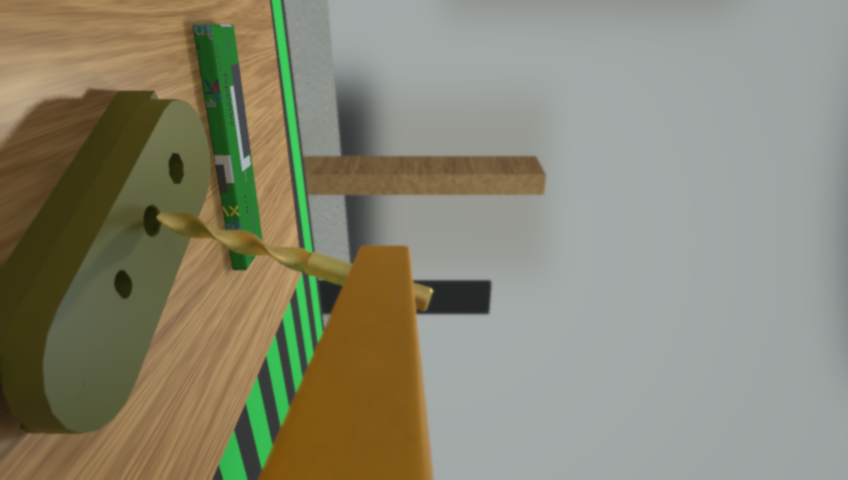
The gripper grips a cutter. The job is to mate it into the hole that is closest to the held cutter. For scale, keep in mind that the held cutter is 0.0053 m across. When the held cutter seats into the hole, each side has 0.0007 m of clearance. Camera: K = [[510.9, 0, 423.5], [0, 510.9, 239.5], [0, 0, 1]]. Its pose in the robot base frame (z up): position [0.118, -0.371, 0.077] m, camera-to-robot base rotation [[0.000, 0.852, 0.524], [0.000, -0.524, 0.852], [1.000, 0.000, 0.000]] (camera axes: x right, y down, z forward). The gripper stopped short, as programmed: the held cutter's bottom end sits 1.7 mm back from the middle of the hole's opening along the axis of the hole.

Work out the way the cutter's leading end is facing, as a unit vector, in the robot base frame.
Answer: [-0.23, 0.19, -0.96]
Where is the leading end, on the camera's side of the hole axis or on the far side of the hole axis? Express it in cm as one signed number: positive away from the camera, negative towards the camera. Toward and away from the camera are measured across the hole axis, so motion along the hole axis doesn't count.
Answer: 0.2
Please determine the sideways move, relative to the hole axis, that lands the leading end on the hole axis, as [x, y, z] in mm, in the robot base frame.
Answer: [0.0, -1.8, 0.0]
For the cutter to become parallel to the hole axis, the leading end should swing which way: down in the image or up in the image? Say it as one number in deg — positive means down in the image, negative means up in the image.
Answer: 17
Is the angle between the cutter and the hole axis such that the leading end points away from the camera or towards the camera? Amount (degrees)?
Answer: 3 deg away
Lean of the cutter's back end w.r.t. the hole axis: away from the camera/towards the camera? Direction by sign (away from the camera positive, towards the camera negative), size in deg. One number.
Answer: -3
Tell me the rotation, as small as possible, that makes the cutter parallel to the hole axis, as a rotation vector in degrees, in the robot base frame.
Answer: [-11, -13, 0]
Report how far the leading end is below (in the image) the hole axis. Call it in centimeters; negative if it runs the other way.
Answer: -0.1
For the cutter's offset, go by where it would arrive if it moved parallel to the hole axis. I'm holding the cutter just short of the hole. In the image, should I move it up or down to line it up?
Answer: down
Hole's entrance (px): [152, 221]
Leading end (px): [163, 217]
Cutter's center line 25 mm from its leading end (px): [266, 249]
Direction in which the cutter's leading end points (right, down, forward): [-0.96, -0.29, 0.04]
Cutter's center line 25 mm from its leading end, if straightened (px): [273, 217]
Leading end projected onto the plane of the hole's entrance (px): [156, 217]
